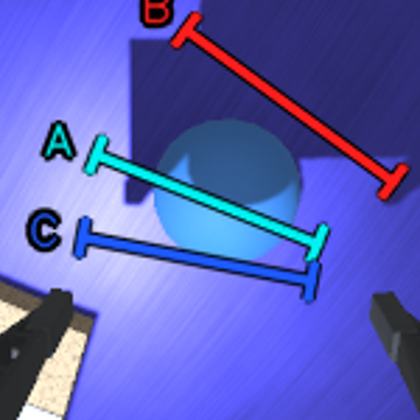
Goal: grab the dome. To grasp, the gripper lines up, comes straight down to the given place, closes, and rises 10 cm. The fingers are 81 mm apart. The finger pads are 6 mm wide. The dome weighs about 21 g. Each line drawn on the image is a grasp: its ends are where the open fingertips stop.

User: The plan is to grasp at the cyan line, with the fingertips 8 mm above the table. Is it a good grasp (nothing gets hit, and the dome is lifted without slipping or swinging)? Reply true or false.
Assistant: true
